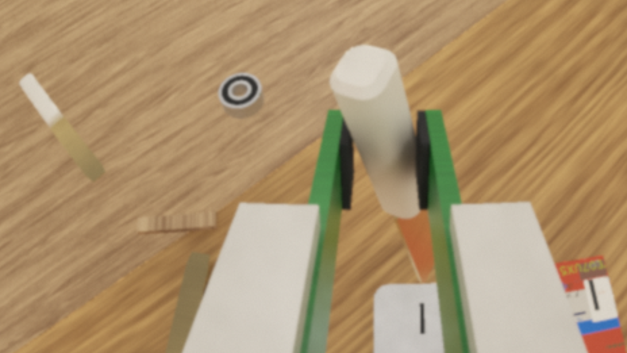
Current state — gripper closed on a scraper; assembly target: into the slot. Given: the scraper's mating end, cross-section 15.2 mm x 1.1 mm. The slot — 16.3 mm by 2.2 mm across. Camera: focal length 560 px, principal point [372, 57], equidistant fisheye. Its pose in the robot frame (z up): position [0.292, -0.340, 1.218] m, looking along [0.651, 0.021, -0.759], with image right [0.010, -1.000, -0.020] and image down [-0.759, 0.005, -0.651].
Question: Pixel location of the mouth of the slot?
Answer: [422, 318]
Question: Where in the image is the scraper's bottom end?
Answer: [430, 271]
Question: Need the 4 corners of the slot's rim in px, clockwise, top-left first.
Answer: [419, 303], [424, 303], [425, 333], [420, 333]
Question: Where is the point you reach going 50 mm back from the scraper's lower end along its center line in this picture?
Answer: [414, 225]
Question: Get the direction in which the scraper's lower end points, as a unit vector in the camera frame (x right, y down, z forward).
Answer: [0.19, 0.64, 0.74]
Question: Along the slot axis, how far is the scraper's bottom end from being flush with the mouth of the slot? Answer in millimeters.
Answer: Can't tell exactly from nearly end-on: roughly 25 to 55 mm. A look from the side would settle it.
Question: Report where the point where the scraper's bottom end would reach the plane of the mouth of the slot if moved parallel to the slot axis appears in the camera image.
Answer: [422, 303]
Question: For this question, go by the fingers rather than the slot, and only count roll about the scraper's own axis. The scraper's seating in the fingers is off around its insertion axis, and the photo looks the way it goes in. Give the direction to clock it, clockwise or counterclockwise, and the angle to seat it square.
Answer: counterclockwise, 26°
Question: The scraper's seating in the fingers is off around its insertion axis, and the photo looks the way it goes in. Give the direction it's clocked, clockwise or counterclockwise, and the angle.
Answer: clockwise, 26°
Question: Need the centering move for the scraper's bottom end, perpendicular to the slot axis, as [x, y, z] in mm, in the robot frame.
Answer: [-8.2, 0.4, 0.0]
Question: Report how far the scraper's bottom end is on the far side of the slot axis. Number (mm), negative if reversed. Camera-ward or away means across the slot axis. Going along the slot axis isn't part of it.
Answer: 8.0
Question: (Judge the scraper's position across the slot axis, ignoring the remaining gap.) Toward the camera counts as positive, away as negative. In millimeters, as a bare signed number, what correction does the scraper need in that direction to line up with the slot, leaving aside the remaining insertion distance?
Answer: 8.0
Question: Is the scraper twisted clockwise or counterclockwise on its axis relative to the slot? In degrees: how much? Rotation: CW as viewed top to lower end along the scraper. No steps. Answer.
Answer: Clockwise, 26°
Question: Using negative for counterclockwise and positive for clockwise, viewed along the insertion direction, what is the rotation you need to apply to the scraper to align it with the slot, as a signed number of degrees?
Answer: -26°
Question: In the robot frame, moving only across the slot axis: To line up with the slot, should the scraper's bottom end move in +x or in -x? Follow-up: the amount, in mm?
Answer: -x, 8.2 mm
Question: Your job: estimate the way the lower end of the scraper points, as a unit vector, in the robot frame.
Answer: [0.00, -0.18, -0.98]
